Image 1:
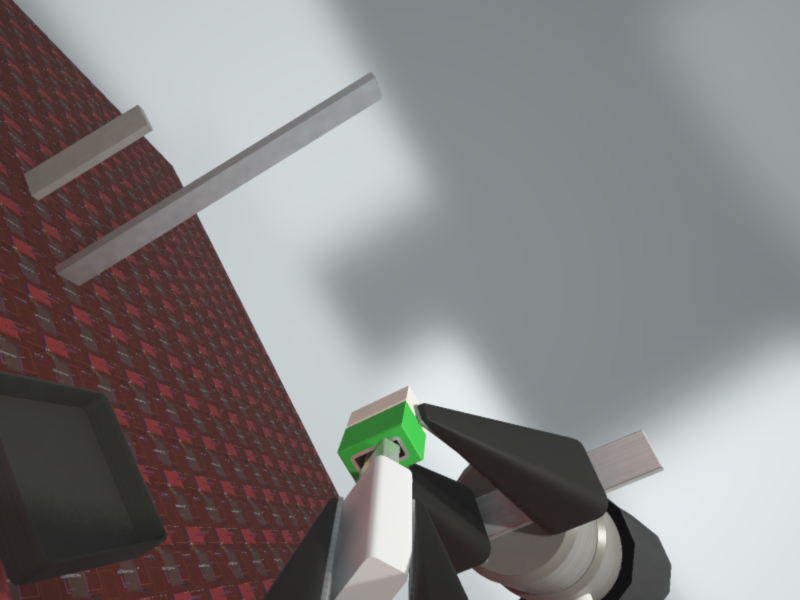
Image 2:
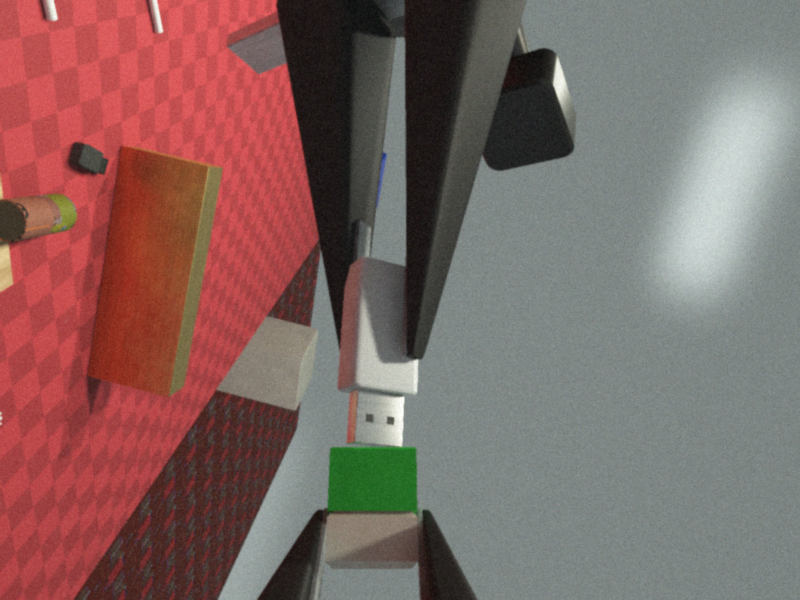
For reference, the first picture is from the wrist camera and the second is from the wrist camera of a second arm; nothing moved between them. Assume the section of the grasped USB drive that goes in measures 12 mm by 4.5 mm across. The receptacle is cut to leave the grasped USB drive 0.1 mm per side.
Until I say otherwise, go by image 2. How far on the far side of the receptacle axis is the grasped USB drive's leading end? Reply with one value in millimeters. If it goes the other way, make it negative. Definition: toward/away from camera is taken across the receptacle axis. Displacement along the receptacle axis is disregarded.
0

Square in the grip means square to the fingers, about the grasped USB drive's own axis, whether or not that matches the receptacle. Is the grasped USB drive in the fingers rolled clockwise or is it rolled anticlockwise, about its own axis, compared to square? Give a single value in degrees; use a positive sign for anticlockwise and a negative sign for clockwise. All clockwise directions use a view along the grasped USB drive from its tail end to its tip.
-31

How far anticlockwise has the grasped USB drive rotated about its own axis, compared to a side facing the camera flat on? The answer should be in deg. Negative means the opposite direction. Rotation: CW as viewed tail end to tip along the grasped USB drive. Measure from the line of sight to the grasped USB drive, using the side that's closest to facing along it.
26

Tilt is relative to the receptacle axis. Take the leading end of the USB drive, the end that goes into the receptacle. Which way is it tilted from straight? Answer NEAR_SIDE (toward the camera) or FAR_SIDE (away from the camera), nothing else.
FAR_SIDE

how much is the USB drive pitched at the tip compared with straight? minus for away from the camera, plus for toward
-4°

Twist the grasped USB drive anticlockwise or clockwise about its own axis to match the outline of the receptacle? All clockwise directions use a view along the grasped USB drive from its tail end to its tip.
Clockwise

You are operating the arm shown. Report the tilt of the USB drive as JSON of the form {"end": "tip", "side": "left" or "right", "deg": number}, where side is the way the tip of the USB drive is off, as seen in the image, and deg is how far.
{"end": "tip", "side": "left", "deg": 2}

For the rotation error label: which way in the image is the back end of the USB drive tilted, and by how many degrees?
Right, 2°
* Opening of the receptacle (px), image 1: [379, 456]
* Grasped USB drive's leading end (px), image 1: [379, 459]
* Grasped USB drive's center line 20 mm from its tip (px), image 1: [374, 511]
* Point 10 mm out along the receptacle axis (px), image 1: [374, 479]
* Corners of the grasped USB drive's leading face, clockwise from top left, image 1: [384, 436], [399, 445], [374, 480], [358, 472]
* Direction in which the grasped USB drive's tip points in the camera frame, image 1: [0.02, -0.31, 0.95]
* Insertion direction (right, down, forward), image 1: [0.09, -0.26, 0.96]
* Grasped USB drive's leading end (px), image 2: [374, 446]
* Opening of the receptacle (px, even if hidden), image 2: [374, 451]
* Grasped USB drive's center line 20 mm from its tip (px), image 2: [378, 359]
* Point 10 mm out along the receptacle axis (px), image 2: [374, 407]
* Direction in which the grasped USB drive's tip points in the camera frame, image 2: [-0.04, 0.94, -0.35]
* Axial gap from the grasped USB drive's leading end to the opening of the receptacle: 1 mm
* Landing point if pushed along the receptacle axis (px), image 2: [374, 451]
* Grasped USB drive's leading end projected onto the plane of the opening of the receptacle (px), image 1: [379, 456]

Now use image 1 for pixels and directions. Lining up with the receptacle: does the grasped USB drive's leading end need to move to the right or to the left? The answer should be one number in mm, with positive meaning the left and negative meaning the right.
0

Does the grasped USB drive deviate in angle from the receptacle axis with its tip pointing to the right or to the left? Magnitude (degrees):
5° left

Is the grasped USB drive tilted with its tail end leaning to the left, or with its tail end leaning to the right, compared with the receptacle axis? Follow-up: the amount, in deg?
5° right
